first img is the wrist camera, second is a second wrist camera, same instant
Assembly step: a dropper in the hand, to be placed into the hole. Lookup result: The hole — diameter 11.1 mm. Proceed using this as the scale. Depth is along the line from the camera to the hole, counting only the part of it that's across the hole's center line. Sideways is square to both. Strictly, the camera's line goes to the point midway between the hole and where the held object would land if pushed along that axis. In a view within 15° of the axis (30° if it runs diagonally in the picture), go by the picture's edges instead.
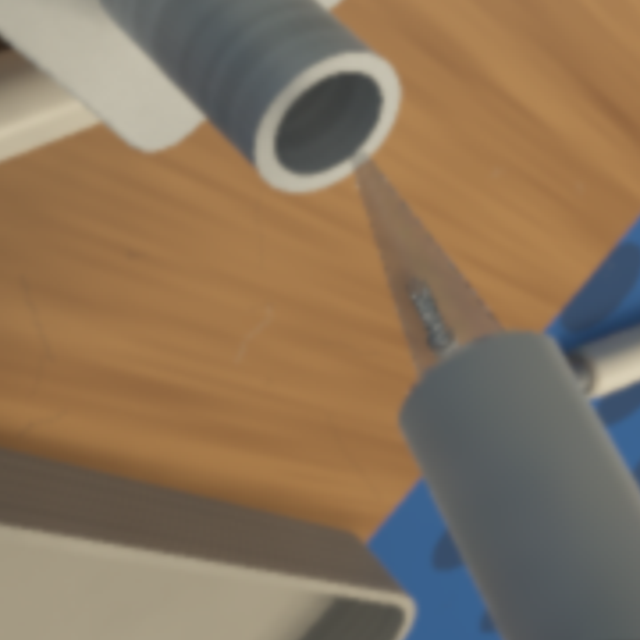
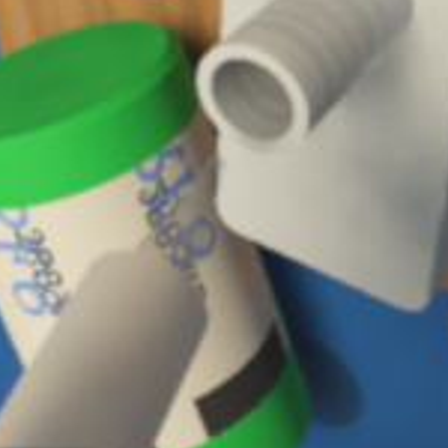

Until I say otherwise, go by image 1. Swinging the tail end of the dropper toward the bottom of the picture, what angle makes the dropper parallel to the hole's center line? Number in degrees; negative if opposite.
-14

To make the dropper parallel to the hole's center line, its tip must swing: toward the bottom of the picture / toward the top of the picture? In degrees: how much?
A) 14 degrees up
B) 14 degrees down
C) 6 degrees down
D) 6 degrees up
B

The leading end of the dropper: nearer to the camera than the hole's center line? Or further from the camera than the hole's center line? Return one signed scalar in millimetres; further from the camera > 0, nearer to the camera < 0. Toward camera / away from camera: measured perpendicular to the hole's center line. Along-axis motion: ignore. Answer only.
-3.7

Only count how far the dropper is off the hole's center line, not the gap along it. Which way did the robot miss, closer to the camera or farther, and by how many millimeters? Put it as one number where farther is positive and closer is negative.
-3.7 mm

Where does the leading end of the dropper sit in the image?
(358, 157)

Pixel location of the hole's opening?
(330, 123)

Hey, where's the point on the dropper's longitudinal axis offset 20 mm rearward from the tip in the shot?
(459, 347)

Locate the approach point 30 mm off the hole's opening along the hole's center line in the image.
(547, 333)

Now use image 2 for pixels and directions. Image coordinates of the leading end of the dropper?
(218, 161)

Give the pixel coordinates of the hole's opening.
(251, 100)

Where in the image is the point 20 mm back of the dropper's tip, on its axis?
(157, 277)

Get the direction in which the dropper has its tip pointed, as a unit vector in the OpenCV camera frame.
[0.44, -0.50, 0.75]

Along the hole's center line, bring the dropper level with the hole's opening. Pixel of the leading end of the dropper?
(254, 127)

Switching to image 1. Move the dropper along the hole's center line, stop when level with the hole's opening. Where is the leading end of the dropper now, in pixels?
(306, 107)
